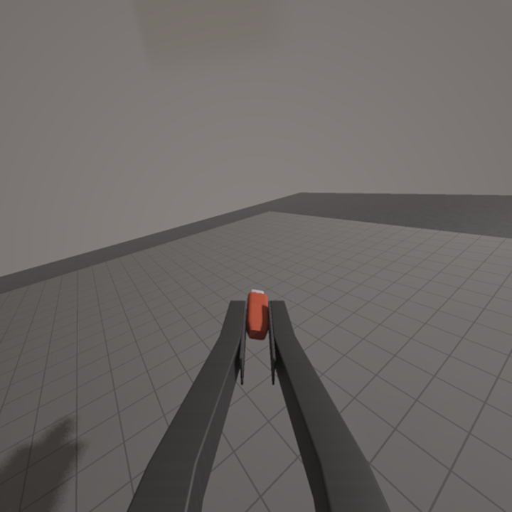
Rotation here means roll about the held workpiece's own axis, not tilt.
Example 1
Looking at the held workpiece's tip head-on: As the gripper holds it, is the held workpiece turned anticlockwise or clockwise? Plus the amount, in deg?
anticlockwise, 11 degrees

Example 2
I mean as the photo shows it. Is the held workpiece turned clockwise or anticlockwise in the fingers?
clockwise

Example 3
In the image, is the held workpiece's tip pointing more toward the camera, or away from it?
away
